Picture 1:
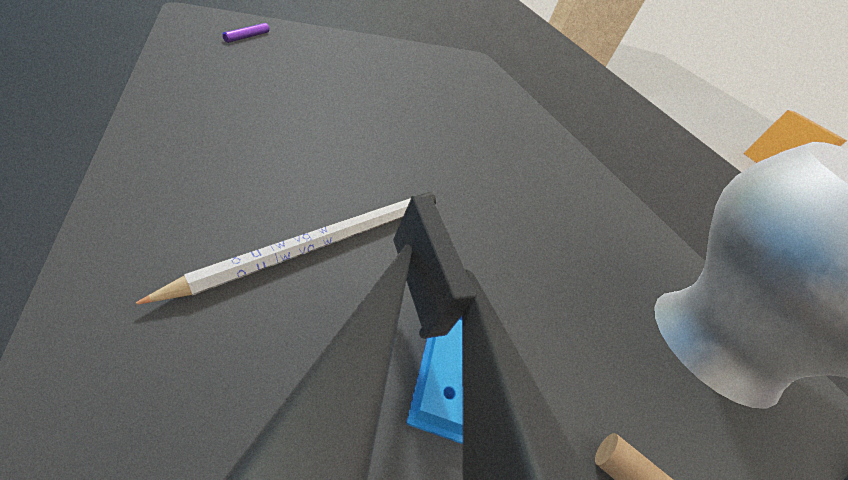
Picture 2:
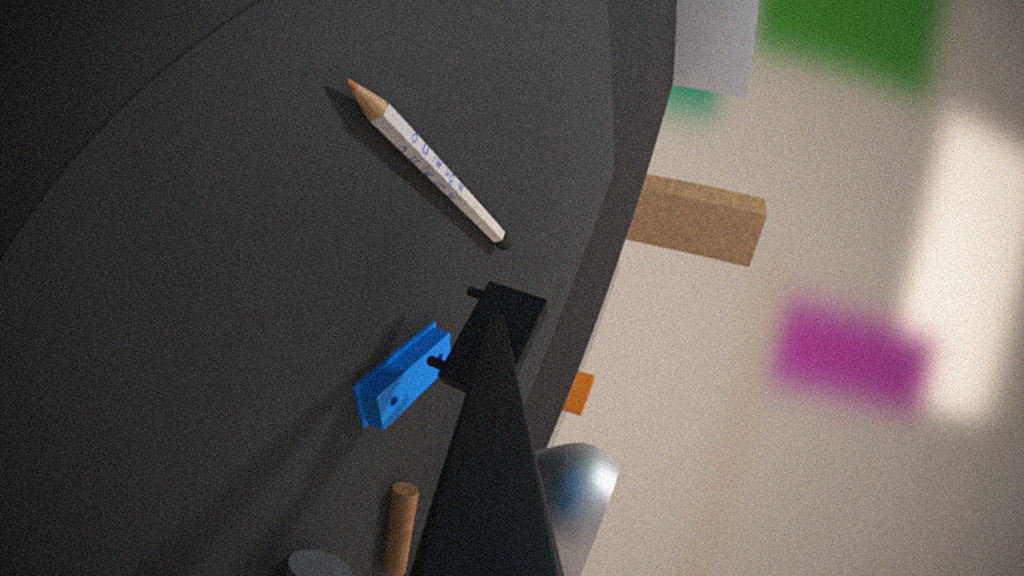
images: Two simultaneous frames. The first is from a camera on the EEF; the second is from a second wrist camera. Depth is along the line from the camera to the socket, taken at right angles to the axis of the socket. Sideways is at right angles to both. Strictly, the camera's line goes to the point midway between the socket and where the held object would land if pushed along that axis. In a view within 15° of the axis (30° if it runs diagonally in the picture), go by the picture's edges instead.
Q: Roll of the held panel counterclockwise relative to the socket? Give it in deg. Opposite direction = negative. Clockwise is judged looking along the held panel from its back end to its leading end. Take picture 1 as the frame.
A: 32
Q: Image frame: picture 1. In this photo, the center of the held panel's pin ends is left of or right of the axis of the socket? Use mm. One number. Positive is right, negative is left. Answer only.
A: -25.1
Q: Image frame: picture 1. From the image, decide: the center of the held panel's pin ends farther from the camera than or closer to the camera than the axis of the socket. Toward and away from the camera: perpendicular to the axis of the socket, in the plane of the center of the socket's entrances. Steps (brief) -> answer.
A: Picture 1: leading end at (410, 295), socket at (456, 350)
Picture 2: leading end at (449, 323), socket at (418, 378)
Let g be the gap along the axis, d the offset away from picture 1's camera, and s the offset to the right in picture 1
s ≈ -25.1 mm
In picture 1 it looks 6.4 mm out along the axis: 0.55 g + 0.82 d + 0.13 s = 6.4
In picture 2 it looks 3.5 mm out along the axis: 0.87 g + 0.41 d + 0.27 s = 3.5
Solving: g = 9.2 mm, d = 5.6 mm
Answer: farther
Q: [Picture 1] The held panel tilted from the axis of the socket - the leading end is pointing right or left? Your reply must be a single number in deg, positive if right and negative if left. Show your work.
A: Leading end at (410, 295)
30 mm back along its center line: (439, 245)
If it were straight, that would be at (431, 243)
The difference has a component of 7.8 px right
At about 3.01 px/mm, that's 7.8 / 3.01 = 2.6 mm
Its back end leans asin(2.6 / 30) = 5° that way, so its leading end points left
Answer: -5
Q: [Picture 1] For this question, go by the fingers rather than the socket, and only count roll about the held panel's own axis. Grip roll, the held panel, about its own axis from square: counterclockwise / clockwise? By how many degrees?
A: counterclockwise, 32°
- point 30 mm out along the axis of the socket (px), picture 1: (485, 307)
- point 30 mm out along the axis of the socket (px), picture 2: (483, 402)
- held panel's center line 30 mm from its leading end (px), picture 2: (519, 350)
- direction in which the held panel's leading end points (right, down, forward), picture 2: [-0.91, -0.30, 0.30]
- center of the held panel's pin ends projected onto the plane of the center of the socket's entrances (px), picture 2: (429, 318)
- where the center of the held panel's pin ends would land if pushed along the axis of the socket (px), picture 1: (405, 308)
